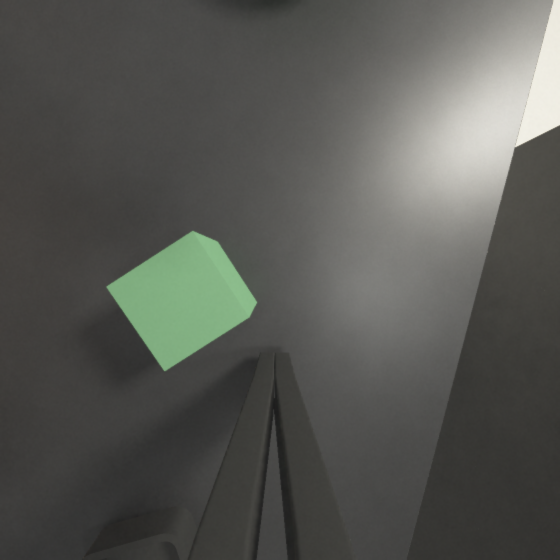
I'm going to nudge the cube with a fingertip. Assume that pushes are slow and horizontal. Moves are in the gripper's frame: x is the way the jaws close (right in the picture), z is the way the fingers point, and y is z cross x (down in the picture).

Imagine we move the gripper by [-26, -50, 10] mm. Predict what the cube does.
It slides, and turns counterclockwise by about 40° (seen from above).

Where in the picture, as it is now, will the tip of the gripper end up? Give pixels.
[230, 284]
